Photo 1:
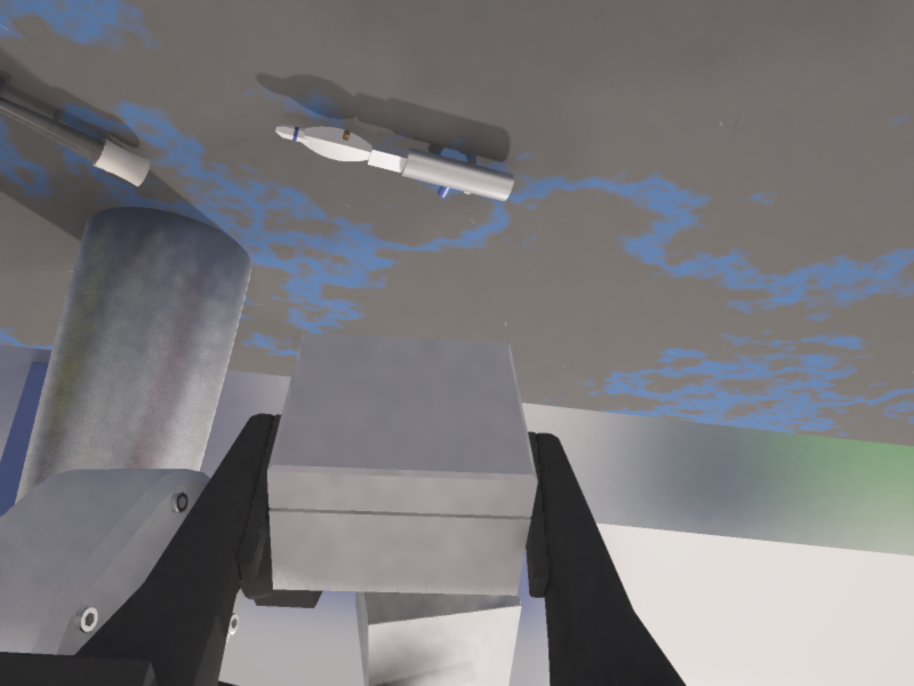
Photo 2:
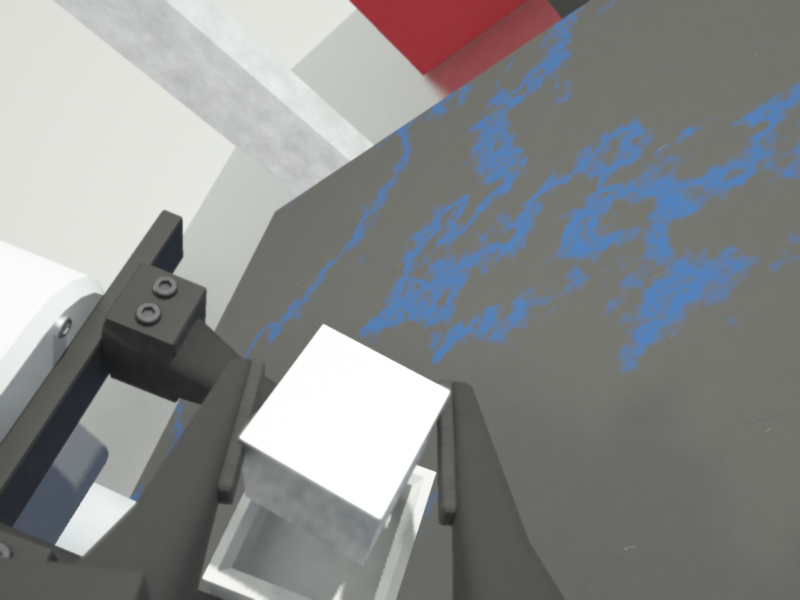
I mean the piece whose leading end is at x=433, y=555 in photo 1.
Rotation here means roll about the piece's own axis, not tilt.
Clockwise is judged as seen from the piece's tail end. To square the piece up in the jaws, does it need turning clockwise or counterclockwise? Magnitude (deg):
24° counterclockwise
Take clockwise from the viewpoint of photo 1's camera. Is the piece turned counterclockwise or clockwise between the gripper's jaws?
counterclockwise
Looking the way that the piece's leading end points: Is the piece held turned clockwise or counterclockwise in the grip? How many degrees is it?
24° clockwise
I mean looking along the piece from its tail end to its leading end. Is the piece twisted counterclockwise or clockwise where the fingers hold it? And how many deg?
24° clockwise
